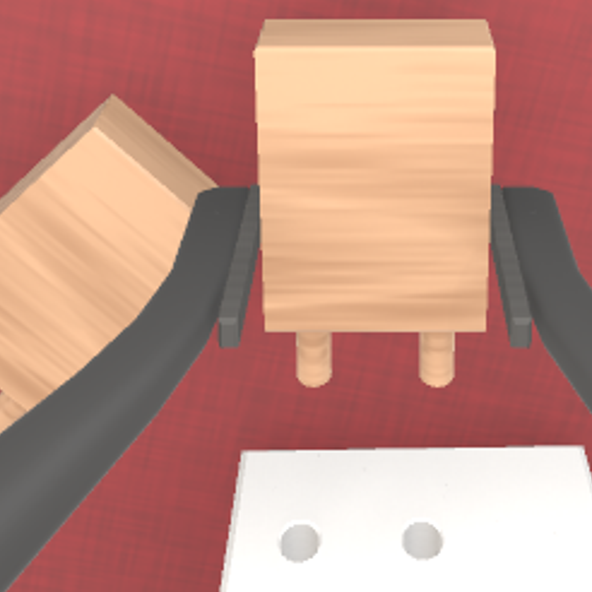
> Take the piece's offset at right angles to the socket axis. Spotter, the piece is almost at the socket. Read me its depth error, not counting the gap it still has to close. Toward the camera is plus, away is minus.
-6 mm
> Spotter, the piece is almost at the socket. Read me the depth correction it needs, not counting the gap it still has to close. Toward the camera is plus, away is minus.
+6 mm
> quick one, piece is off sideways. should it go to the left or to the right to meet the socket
to the left
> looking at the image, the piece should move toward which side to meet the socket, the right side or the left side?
the left side
